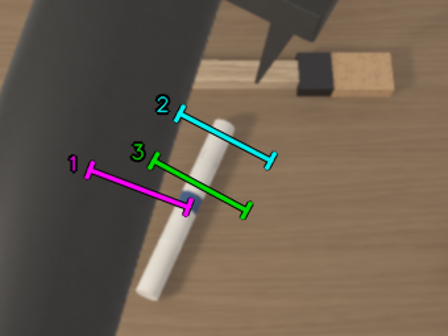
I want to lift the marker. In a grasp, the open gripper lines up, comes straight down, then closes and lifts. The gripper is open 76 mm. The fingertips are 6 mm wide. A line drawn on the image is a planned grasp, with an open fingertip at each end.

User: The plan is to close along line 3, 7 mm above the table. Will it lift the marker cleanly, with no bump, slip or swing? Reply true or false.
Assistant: true
